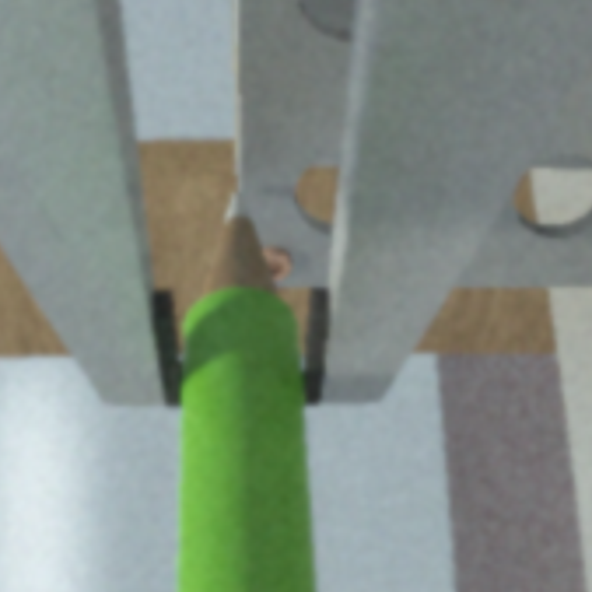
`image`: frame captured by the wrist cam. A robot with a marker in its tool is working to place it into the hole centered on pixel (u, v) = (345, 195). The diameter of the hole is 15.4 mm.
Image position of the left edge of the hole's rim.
[294, 198]
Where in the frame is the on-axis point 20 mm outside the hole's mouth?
[356, 274]
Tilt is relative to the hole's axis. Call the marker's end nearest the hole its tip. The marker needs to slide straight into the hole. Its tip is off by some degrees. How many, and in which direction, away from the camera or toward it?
2 degrees, toward the camera.
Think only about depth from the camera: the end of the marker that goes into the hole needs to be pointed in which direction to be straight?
Away from the camera
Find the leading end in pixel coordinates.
[238, 197]
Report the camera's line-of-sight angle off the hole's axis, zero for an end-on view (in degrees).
33 degrees
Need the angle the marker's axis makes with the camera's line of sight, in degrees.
35 degrees
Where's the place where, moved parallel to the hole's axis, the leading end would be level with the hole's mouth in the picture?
[238, 189]
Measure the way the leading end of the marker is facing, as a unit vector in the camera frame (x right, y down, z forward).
[-0.01, -0.70, 0.71]
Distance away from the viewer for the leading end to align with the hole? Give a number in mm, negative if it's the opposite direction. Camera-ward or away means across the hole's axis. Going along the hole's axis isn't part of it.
2.4
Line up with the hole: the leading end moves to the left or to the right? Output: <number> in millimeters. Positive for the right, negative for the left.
16.0
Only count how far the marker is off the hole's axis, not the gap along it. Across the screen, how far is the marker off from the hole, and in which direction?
16.0 mm to the left
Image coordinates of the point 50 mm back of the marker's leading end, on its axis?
[243, 439]
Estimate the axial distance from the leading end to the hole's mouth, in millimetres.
2.2 mm
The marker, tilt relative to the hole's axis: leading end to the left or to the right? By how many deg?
0 degrees
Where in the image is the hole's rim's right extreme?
[396, 192]
